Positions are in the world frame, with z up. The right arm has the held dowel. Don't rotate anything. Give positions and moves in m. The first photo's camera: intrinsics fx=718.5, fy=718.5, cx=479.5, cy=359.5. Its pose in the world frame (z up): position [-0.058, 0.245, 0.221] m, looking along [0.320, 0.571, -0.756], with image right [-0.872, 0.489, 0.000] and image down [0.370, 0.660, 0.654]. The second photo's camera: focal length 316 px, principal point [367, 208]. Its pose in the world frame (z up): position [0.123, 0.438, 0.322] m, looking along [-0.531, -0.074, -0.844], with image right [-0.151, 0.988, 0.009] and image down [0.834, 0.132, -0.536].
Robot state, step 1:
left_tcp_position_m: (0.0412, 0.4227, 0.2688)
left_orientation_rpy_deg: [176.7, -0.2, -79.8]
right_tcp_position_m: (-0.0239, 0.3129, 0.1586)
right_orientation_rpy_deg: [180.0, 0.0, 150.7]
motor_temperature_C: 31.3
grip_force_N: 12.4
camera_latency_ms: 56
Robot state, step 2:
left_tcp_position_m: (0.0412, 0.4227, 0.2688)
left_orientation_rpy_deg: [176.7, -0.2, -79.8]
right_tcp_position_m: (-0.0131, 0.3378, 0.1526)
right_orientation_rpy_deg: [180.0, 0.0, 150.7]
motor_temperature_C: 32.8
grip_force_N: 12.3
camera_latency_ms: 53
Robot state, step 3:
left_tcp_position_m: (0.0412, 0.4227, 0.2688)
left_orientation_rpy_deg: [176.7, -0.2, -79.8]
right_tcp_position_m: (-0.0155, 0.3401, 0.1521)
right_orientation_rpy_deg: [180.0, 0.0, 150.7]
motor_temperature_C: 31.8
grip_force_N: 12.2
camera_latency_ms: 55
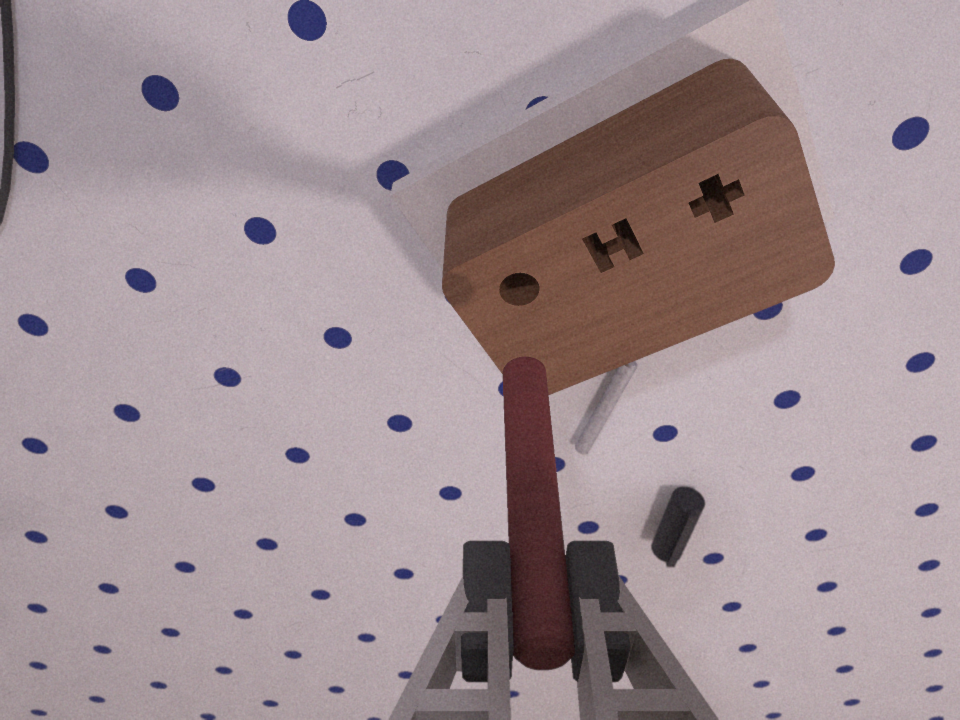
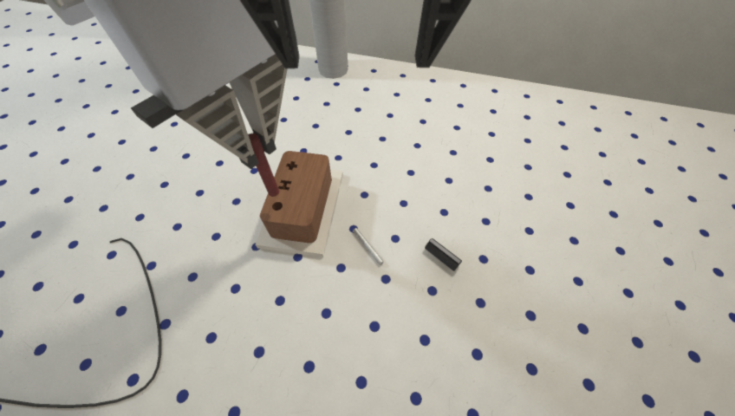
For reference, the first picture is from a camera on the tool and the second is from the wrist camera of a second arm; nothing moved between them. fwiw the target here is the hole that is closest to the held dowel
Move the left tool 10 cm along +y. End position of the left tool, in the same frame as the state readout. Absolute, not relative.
(0.0412, 0.5227, 0.2688)
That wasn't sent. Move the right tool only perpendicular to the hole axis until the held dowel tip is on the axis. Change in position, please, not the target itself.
(-0.0018, -0.0035, 0.0000)
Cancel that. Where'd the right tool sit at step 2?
(-0.0131, 0.3378, 0.1526)
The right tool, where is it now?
(-0.0155, 0.3401, 0.1521)
